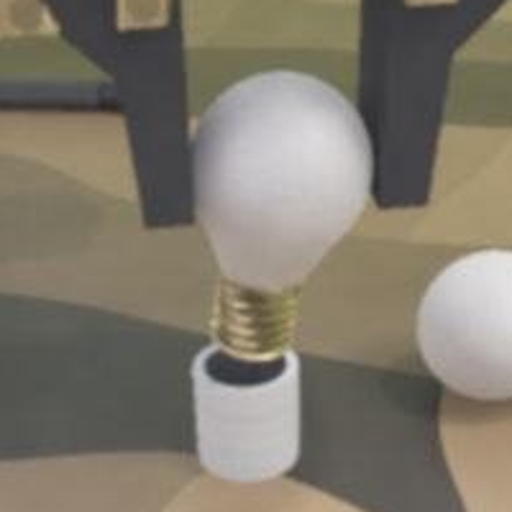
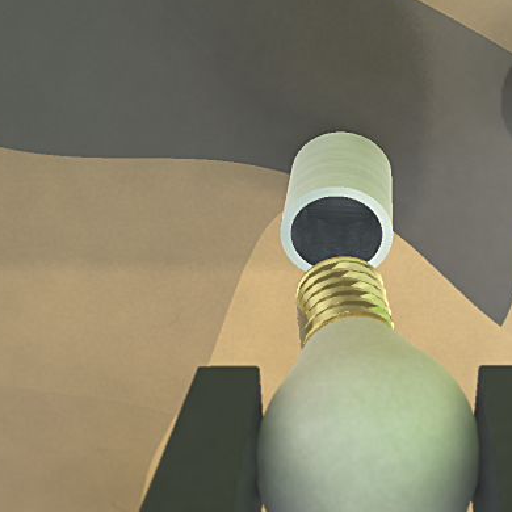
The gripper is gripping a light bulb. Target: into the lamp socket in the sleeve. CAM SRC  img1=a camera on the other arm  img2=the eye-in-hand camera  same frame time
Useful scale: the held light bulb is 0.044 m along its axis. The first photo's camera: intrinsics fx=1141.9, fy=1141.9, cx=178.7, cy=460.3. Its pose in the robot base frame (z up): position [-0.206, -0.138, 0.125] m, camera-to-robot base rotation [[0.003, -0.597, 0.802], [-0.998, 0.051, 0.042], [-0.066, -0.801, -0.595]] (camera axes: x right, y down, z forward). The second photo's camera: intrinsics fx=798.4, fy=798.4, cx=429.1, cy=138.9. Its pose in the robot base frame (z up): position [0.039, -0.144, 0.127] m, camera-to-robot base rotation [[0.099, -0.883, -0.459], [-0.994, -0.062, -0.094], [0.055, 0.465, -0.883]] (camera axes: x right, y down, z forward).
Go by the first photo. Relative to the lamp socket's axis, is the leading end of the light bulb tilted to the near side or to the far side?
Far side
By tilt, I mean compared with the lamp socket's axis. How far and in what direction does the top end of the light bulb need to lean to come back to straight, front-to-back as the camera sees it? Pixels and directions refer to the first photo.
2° away from the camera
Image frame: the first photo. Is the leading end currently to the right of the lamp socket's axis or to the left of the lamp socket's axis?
Right
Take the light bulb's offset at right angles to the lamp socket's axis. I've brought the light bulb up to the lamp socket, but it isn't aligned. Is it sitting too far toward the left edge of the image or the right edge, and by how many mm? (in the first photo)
The right edge, 1.1 mm
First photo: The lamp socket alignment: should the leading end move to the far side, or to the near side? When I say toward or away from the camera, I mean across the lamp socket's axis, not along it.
Far side
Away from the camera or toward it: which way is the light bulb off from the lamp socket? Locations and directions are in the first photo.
toward
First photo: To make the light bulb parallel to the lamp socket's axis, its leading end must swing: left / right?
Right
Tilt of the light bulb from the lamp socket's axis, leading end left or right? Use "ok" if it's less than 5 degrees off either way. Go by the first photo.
Left
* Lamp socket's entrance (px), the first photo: (245, 364)
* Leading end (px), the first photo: (250, 339)
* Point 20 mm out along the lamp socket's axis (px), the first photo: (241, 261)
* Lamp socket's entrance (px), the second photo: (336, 234)
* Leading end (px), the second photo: (339, 288)
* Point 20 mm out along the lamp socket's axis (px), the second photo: (330, 316)
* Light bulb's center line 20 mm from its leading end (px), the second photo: (356, 386)
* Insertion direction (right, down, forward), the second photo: [-0.05, -0.47, 0.88]
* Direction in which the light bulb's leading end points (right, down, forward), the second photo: [-0.22, -0.50, 0.84]
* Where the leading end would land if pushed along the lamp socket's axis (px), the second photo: (341, 259)
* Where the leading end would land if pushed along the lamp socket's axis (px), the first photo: (252, 379)
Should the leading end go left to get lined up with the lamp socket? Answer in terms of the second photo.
Yes
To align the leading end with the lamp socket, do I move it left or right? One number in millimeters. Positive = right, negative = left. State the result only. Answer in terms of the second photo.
-1.0
